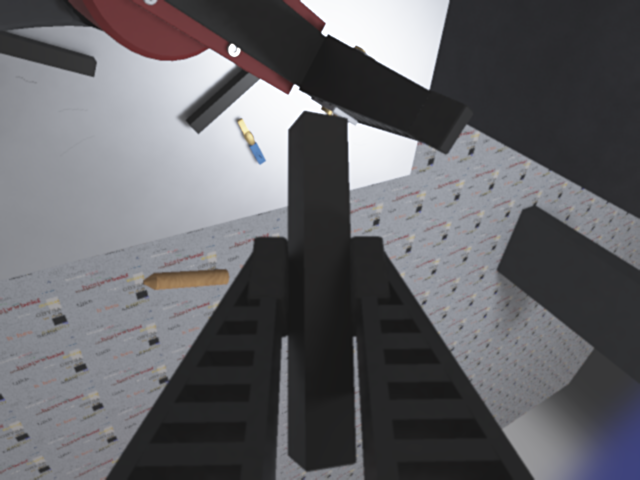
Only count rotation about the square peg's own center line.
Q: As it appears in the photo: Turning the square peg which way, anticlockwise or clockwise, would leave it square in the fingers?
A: anticlockwise

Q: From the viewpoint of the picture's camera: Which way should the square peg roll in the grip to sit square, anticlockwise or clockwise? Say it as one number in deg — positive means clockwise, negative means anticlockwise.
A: -23

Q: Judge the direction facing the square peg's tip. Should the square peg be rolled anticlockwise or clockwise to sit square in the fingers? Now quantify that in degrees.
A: 23° clockwise
